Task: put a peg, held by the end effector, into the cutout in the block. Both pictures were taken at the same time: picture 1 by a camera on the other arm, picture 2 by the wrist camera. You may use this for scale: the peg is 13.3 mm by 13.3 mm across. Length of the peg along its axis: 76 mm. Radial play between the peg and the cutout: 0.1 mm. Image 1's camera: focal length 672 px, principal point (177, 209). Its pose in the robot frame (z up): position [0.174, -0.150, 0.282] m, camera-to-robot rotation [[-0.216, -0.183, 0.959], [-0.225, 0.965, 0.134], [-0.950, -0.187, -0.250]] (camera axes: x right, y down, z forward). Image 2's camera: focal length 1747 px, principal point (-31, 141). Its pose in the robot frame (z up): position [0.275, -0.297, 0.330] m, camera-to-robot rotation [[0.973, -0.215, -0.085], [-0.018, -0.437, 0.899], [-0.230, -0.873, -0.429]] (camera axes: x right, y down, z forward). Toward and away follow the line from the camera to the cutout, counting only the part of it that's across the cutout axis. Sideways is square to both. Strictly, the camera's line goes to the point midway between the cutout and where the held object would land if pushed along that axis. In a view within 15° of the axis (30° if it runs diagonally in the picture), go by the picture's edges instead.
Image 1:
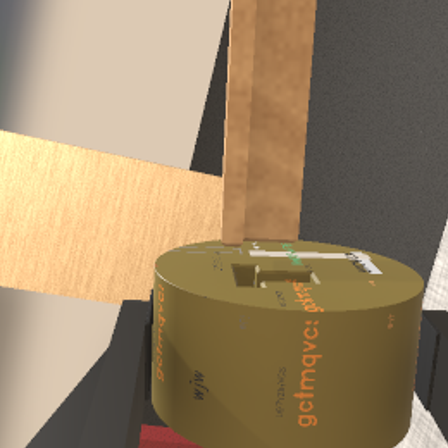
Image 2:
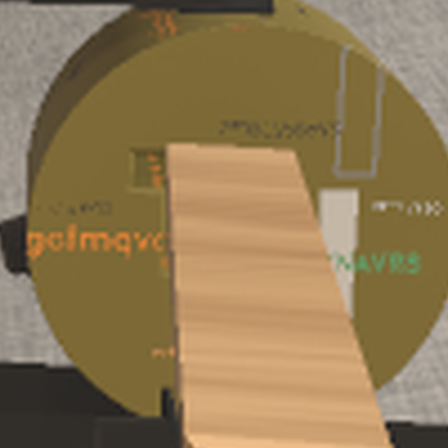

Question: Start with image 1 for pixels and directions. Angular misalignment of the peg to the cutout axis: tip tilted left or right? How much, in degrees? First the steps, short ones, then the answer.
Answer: Tip at (258, 238)
30 mm back along its center line: (268, 65)
If it were straight, that would be at (266, 65)
The difference has a component of 1.9 px right
At about 6.0 px/mm, that's 1.9 / 6.0 = 0.3 mm
Its rear end leans asin(0.3 / 30) = 1° that way, so its tip points left
Answer: 1° left

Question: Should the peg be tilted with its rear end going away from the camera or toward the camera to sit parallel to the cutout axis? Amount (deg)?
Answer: 4° away

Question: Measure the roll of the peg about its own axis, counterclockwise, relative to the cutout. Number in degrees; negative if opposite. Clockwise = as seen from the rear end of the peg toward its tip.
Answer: -2

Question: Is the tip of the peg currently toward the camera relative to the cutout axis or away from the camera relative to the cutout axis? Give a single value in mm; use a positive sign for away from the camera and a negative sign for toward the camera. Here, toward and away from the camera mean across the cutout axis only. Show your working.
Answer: Image 1: tip at (258, 238), cutout at (275, 275)
Image 2: tip at (225, 204), cutout at (193, 214)
Let g be the gap along the axis, d the offset away from image 1's camera, and s the offset to the right in image 1
s ≈ -3.3 mm
In image 1 it looks 6.5 mm out along the axis: 0.96 g + 0.27 d = 6.5
In image 2 it looks 3.5 mm across the axis (right is positive): 0.9 d - 0.44 s = 3.5
Solving: g = 6.1 mm, d = 2.3 mm
Answer: 2.3
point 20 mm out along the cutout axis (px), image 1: (281, 162)
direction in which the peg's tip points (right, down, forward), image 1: [-0.03, 0.97, 0.24]
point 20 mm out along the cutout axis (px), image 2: (212, 273)
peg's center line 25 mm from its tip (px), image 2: (238, 281)
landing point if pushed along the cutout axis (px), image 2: (219, 188)
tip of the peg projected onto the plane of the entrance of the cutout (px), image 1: (256, 271)
